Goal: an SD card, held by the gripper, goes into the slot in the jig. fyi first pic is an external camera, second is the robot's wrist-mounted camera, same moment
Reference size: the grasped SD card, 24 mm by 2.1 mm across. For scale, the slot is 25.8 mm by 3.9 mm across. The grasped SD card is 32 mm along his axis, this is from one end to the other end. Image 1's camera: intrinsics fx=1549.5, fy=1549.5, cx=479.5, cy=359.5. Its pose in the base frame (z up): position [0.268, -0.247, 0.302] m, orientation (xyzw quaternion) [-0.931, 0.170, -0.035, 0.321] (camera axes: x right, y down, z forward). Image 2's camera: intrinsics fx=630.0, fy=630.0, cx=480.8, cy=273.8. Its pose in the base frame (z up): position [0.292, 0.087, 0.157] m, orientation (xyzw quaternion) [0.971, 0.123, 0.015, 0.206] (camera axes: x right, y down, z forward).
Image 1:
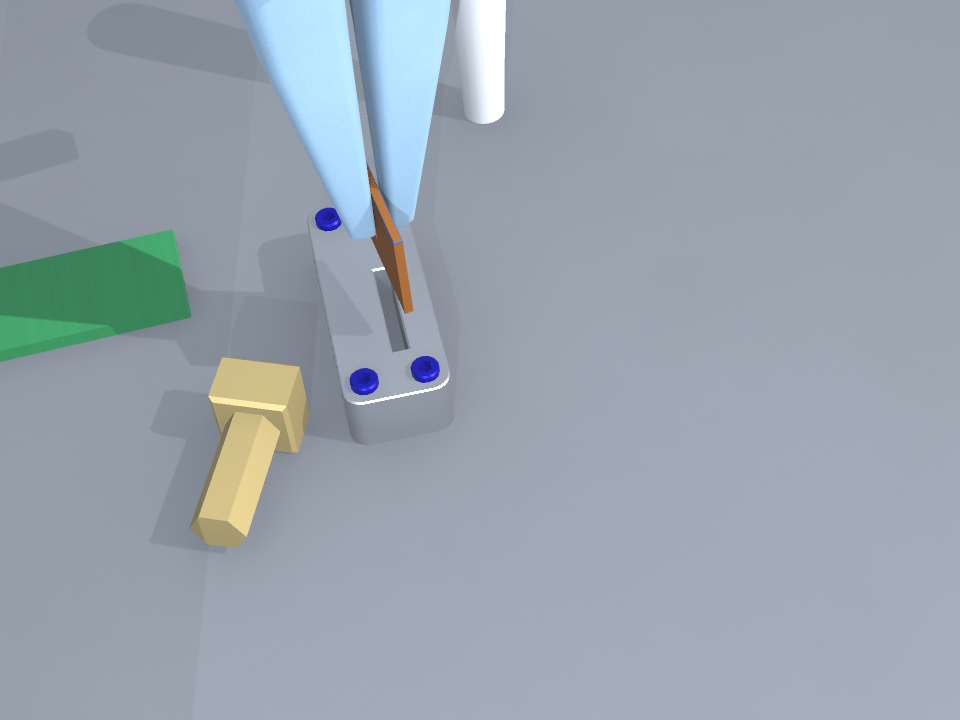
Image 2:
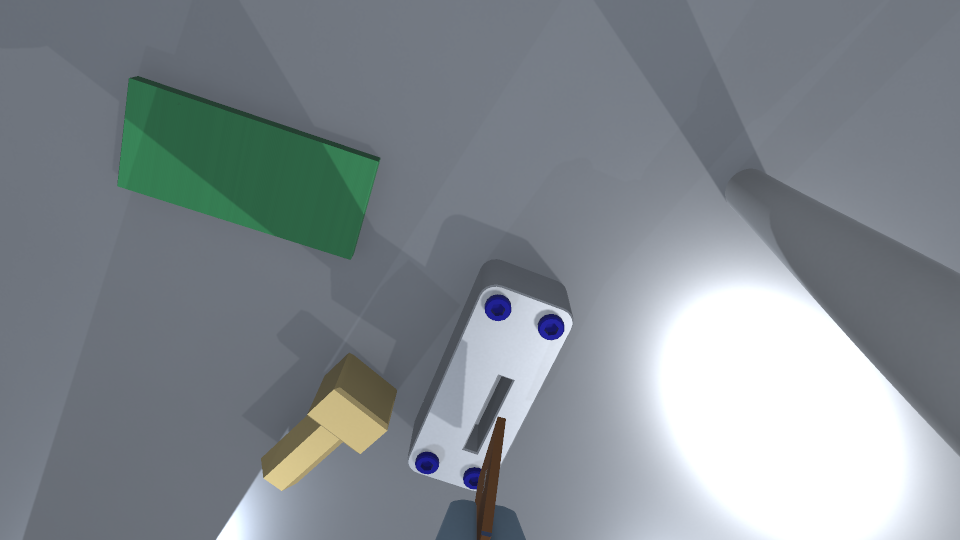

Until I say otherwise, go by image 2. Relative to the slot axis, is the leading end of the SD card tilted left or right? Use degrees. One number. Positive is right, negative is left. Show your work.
Leading end at [491, 449]
20 mm back along its center line: [481, 518]
If it were straight, that would be at [491, 508]
The difference has a component of 9.3 px left
At about 4.47 px/mm, that's 9.3 / 4.47 = 2.1 mm
Its rear end leans asin(2.1 / 20) = 6° that way, so its leading end points right
So: 6
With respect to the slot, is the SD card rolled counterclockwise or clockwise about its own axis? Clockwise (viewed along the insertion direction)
Counterclockwise
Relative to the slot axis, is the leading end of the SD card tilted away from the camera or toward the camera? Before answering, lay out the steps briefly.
Leading end at [491, 449]
20 mm back along its center line: [481, 518]
If it were straight, that would be at [491, 508]
The difference has a component of 11.7 px away from the camera
At about 3.4 px/mm, that's 11.7 / 3.4 = 3.4 mm
Its rear end leans asin(3.4 / 20) = 10° that way, so its leading end points toward the camera
So: Toward
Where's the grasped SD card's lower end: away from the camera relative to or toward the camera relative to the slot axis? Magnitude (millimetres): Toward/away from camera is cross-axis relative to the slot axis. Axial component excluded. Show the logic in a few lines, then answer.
Image 2: leading end at [491, 449], slot at [487, 415]
Image 1: leading end at [390, 271], slot at [390, 308]
Let g be the gap along the axis, d the offset away from image 2's camera, and s the offset to the right in image 2
s ≈ 1.2 mm
In image 2 it looks 8.1 mm out along the axis: 0.59 g + 0.8 d = 8.1
In image 1 it looks 8.6 mm out along the axis: 0.64 g - 0.69 d + 0.33 s = 8.6
Solving: g = 13.2 mm, d = 0.4 mm
So: Away, 0.4 mm
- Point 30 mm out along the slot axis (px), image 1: [378, 223]
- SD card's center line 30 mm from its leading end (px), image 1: [378, 202]
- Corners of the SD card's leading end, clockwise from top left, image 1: [368, 231], [376, 228], [413, 311], [405, 314]
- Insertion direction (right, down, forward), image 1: [0.04, 0.61, 0.79]
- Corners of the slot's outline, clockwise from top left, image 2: [499, 376], [512, 380], [476, 453], [463, 449]
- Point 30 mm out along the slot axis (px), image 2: [486, 496]
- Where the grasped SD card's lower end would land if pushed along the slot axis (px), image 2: [492, 417]
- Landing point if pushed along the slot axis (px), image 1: [395, 307]
